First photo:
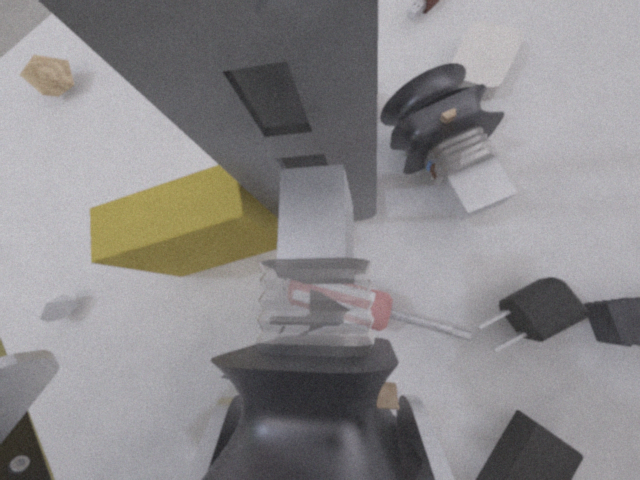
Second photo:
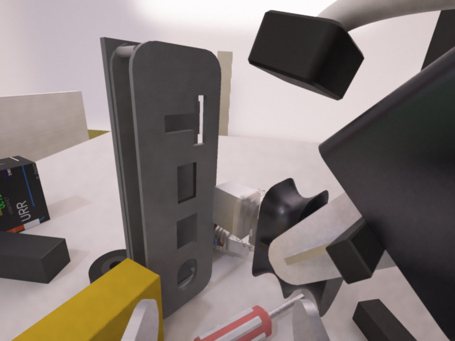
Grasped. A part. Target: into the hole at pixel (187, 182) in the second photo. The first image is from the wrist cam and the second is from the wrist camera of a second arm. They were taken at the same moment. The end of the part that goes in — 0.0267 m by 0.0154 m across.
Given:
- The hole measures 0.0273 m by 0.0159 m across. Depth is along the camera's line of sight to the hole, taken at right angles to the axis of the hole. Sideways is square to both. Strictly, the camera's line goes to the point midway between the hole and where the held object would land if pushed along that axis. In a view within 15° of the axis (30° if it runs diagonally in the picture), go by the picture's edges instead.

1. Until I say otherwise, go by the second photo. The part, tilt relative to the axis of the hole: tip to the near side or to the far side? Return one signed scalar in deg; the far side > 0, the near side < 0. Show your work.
Tip at [221, 200]
30 mm back along its center line: [256, 219]
If it were straight, that would be at [256, 219]
The difference has a component of 0.1 px to the near side
At about 0.78 px/mm, that's 0.1 / 0.78 = 0.1 mm
Its tail end leans asin(0.1 / 30) = 0° that way
Final answer: 0

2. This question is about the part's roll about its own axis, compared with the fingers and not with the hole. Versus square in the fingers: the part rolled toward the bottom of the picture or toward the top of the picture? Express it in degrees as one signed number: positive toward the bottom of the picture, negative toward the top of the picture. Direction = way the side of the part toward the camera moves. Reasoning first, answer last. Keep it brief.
Across its tip, its midline runs from [220, 216] to [221, 183]
Square in the fingers, that would run from [217, 217] to [224, 183]
So it's rolled about 11° toward the bottom of the picture
Final answer: 11

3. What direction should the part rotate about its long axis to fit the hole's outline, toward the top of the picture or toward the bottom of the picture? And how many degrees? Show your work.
Across its tip, its midline runs from [220, 216] to [221, 183]
Matched to the hole, that would run from [220, 216] to [221, 183]
So it's rolled about 0°
Final answer: 0 deg

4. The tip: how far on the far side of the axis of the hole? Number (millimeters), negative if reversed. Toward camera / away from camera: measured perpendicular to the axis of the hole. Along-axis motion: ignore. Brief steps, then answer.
The second photo: tip at [221, 200], hole at [187, 182]
The first photo: tip at [322, 188], hole at [273, 106]
Let g be the gap along the axis, d the offset away from the second photo's camera, and s the offset downward in the second photo
s ≈ 0.0 mm
In the second photo it looks 25.6 mm out along the axis: 0.69 g + 0.72 d = 25.6
In the first photo it looks 14.4 mm across the axis (right is positive): 0.96 d - 0.27 s = 14.4
Solving: g = 21.4 mm, d = 15.0 mm
Final answer: 15.0
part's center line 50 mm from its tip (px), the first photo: [320, 380]
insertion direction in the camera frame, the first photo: [0.00, -0.97, 0.23]
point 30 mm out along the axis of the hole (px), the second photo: [218, 199]
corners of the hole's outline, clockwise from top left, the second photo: [177, 166], [196, 161], [196, 197], [177, 204]
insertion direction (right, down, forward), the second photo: [-0.72, -0.30, 0.62]
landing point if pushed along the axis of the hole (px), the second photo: [200, 189]
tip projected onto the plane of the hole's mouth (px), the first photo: [322, 121]
